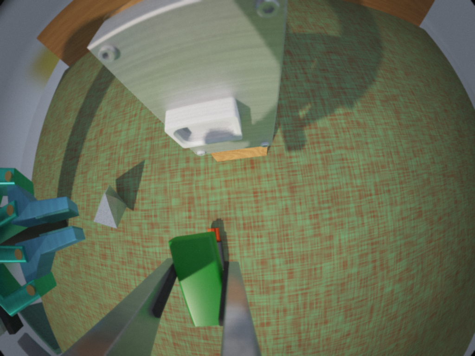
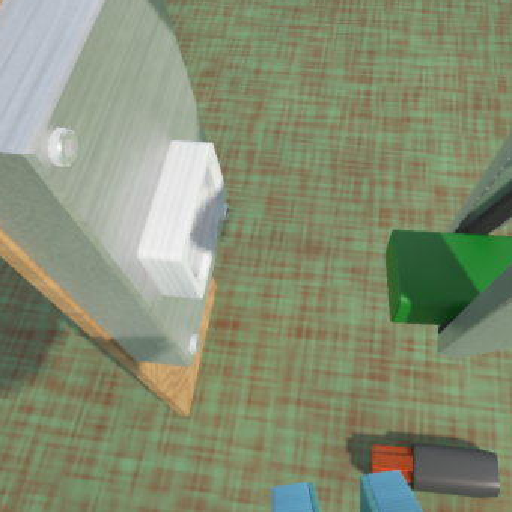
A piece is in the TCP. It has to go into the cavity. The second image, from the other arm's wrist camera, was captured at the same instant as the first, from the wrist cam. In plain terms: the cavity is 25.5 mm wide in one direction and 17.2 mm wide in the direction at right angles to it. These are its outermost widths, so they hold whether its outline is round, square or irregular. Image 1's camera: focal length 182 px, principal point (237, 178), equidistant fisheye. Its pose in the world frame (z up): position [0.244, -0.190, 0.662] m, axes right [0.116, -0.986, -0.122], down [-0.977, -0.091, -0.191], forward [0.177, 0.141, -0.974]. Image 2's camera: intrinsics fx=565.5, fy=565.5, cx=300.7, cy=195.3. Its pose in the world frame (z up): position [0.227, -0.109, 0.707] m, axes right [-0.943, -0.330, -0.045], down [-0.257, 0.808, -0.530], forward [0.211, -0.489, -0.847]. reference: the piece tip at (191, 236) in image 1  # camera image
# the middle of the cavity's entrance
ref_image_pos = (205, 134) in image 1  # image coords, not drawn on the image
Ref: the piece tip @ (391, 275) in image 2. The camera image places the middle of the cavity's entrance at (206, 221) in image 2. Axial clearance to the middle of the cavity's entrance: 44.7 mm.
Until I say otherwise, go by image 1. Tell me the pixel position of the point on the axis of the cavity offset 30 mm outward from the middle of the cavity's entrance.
(209, 200)
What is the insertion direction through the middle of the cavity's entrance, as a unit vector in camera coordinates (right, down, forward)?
[-0.09, -0.97, 0.20]
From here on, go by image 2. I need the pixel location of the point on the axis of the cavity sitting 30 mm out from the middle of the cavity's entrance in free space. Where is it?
(330, 232)
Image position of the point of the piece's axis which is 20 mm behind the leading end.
(479, 280)
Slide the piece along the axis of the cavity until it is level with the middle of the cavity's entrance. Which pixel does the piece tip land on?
(198, 256)
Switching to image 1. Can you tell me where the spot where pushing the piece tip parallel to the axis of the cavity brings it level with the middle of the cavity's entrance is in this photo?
(187, 138)
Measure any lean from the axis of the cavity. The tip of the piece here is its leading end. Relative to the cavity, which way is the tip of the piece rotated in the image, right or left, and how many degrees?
Left, 6.6 degrees
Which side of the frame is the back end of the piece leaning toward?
Right
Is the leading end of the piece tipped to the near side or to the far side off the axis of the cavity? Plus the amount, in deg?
near side, 3.7°
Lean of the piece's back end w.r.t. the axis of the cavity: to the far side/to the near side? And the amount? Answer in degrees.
far side, 3.7°
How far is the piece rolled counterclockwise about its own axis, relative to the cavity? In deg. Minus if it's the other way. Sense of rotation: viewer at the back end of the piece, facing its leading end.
-7.2
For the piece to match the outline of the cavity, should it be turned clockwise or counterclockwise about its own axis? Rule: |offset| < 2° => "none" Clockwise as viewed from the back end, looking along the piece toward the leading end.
counterclockwise
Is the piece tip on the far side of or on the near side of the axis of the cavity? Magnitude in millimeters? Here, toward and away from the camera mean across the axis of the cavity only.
far side, 3 mm
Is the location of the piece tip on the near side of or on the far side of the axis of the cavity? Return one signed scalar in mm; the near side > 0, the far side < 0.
-3
